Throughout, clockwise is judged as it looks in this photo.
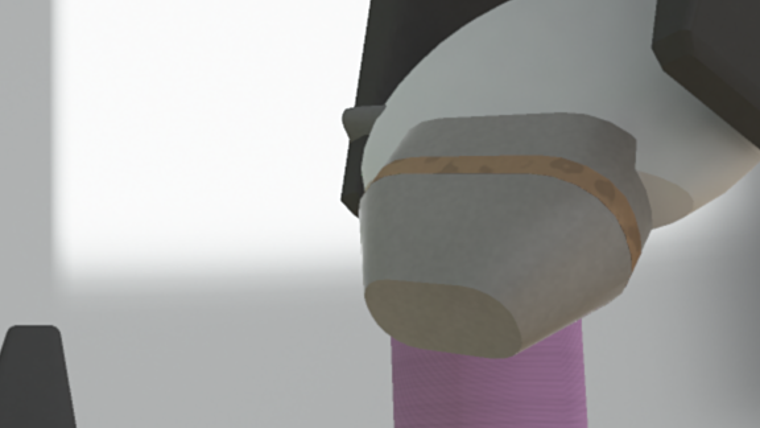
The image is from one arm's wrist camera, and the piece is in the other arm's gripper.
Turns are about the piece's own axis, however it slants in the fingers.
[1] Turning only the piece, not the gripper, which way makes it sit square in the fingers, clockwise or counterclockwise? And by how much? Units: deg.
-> 25 degrees counterclockwise
